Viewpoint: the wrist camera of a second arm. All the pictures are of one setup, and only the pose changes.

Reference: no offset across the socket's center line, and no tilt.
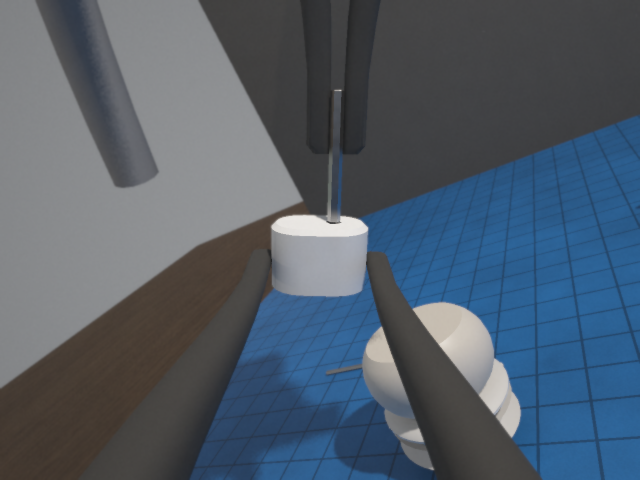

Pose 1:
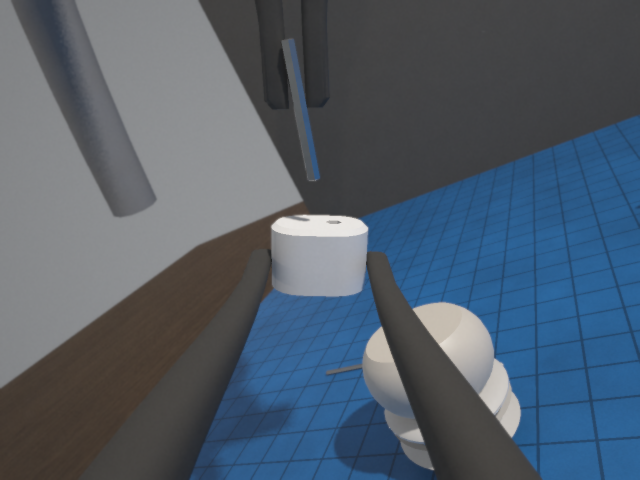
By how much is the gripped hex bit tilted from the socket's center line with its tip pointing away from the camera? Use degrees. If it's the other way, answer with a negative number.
2
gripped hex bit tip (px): (313, 179)
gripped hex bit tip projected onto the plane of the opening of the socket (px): (313, 224)

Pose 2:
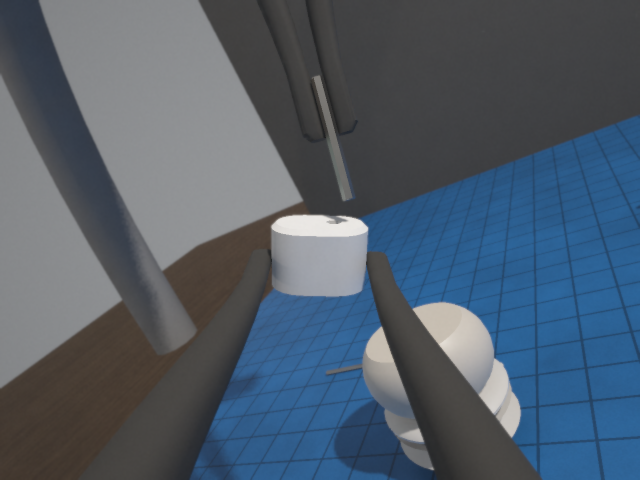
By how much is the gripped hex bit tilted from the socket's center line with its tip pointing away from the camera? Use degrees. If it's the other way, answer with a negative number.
-18
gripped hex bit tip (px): (349, 199)
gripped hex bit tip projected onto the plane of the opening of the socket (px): (348, 223)

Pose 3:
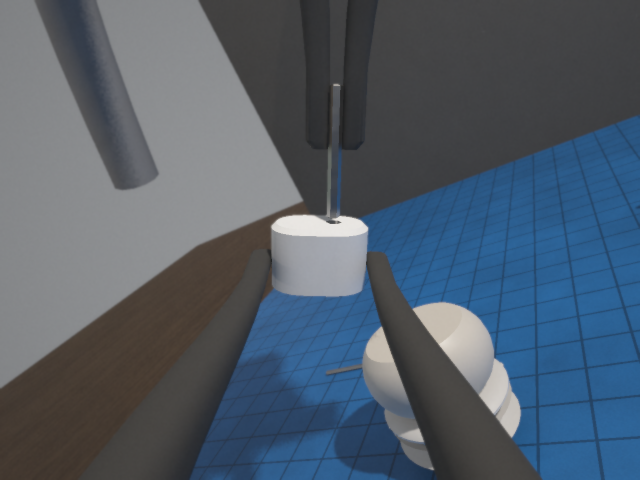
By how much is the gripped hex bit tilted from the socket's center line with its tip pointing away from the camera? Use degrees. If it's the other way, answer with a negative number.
0
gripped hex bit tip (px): (333, 217)
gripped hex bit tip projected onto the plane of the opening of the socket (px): (333, 222)

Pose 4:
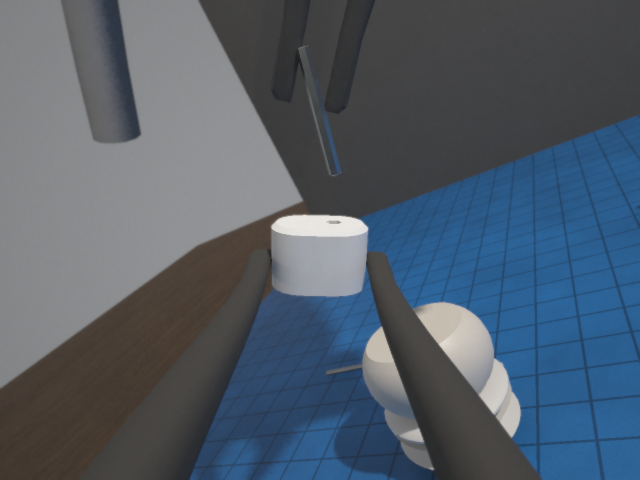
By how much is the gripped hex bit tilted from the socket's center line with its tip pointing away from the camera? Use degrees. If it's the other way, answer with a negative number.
2
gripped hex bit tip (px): (335, 174)
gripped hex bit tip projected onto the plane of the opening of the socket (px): (334, 215)

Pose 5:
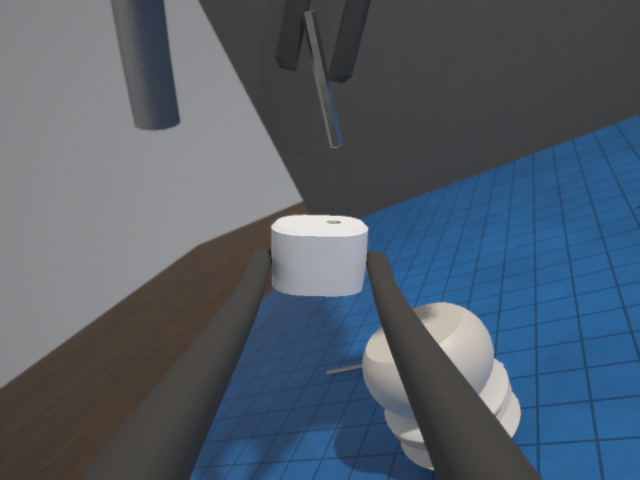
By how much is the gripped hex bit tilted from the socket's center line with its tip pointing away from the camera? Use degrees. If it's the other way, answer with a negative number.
0
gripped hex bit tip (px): (336, 147)
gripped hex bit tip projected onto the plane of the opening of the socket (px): (334, 217)

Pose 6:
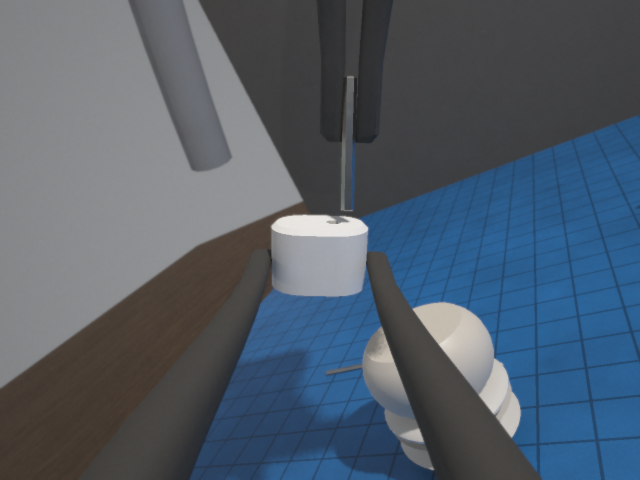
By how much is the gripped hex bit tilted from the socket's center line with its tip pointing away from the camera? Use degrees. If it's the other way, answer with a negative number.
-4
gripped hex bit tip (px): (347, 210)
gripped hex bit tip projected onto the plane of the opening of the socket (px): (346, 222)

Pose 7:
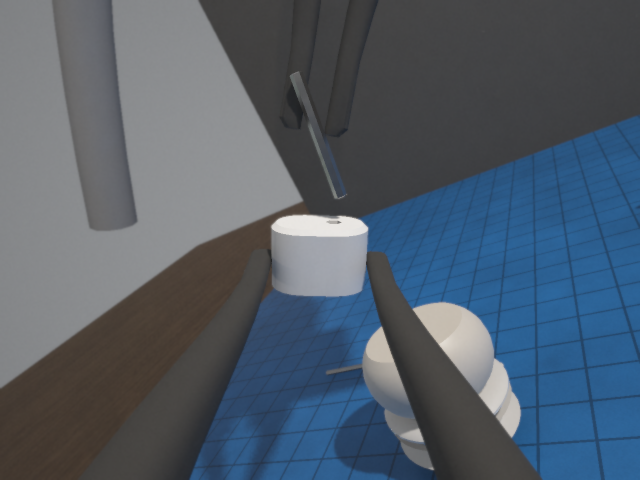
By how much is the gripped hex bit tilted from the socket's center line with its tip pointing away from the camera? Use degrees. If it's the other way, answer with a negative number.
0
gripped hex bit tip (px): (340, 196)
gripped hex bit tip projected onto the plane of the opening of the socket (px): (340, 219)
